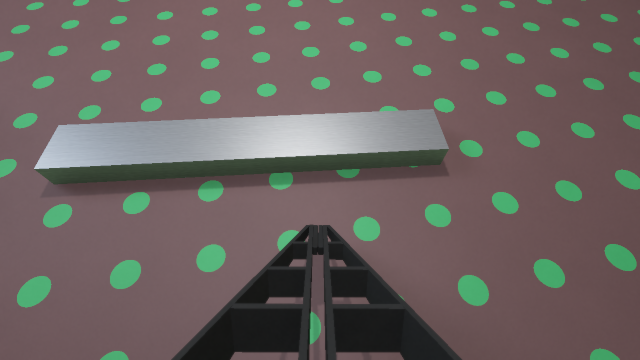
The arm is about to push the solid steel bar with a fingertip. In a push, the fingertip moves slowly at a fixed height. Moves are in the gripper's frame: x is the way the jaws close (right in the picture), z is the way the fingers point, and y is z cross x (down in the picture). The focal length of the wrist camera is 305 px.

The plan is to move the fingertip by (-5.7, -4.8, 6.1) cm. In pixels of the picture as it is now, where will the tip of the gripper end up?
(236, 124)

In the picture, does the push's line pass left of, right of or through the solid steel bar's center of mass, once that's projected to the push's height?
Through it

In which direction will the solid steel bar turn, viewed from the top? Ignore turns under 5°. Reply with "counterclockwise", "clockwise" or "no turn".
no turn
